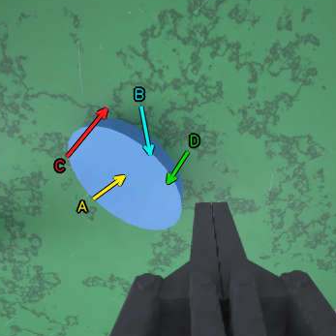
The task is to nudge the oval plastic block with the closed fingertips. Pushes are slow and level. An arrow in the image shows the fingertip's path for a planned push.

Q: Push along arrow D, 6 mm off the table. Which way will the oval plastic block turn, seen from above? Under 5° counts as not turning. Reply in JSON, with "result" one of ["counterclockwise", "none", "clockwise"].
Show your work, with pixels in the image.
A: The push goes from (187, 152) to (168, 182).
In the image, it goes mostly down.
The center of mass is at (131, 173). Projected to the push's height, it's at (134, 169).
The push's line passes right of the center of mass.
Pushing down, right of the center of mass, turns it clockwise.
Answer: {"result": "clockwise"}
